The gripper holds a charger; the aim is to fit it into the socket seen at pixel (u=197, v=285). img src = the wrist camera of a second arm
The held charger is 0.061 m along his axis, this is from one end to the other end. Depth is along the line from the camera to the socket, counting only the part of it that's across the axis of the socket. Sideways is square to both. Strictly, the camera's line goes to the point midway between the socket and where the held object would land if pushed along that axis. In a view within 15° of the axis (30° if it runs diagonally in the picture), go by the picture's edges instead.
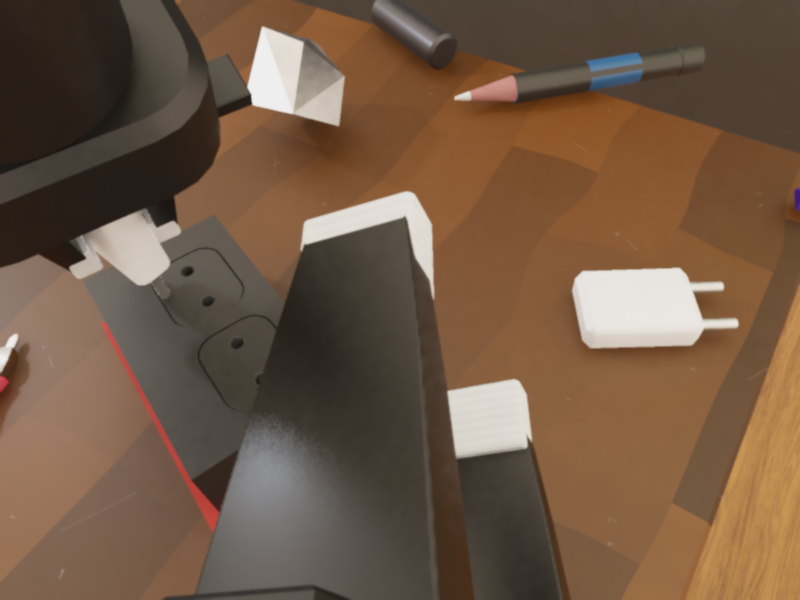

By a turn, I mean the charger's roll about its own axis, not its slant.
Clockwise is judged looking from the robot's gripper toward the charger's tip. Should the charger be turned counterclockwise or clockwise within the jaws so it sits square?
clockwise
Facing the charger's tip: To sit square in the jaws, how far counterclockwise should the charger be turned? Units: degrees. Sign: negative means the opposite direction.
18
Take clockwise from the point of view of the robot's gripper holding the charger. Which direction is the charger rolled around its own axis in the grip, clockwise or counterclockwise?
counterclockwise
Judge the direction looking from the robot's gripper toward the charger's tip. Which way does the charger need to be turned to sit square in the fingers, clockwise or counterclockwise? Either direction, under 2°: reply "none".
clockwise
